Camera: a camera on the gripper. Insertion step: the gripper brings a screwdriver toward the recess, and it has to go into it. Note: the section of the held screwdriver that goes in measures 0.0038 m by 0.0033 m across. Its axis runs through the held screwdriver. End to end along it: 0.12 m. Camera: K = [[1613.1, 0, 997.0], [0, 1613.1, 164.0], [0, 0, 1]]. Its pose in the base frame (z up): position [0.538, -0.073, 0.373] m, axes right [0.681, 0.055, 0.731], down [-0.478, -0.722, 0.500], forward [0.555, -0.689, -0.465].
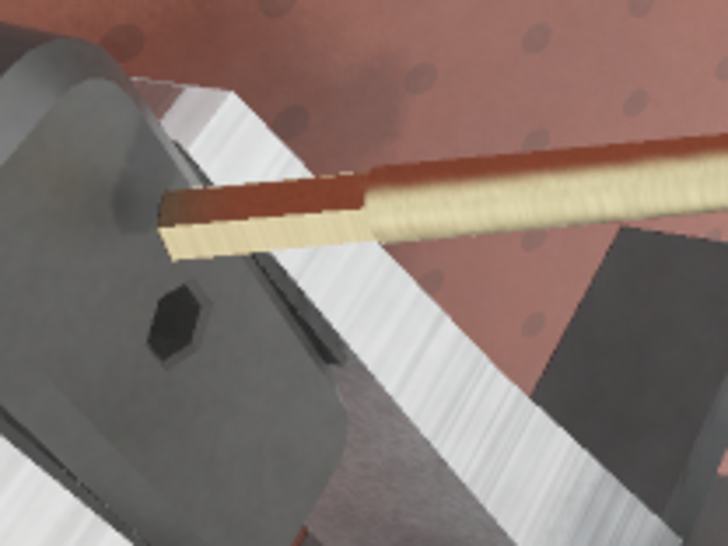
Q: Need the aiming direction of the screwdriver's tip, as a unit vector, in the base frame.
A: [-0.73, -0.11, -0.67]
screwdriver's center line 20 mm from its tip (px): (586, 185)
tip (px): (173, 224)
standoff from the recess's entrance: 2.0 mm
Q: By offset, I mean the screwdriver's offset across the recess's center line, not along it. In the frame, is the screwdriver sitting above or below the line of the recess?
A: Above
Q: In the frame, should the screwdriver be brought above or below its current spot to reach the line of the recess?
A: Below
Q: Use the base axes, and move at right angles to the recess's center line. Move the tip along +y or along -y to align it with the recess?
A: -y
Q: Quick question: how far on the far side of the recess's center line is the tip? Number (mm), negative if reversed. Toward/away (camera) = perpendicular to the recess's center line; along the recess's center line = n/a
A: -5.6
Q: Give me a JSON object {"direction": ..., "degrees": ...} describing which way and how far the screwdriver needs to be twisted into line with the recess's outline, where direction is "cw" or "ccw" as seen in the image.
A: {"direction": "ccw", "degrees": 18}
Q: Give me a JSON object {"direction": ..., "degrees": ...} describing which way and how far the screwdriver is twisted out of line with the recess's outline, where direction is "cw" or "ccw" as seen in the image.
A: {"direction": "cw", "degrees": 18}
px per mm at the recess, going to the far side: 12.6
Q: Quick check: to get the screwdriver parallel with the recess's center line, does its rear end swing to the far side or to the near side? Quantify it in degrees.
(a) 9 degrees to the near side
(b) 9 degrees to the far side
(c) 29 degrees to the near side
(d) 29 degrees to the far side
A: a
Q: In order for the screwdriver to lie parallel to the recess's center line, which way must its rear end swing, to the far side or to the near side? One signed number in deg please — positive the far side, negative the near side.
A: -9
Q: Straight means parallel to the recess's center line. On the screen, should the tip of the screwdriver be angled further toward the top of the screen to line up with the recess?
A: Yes
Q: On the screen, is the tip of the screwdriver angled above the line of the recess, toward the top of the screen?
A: No
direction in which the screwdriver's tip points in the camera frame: [-1.00, 0.09, -0.02]
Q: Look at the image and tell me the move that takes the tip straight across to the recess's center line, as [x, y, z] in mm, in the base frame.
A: [-0.4, -7.3, 0.5]
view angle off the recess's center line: 54 degrees
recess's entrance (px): (180, 324)
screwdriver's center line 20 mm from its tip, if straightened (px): (547, 313)
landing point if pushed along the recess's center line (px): (138, 216)
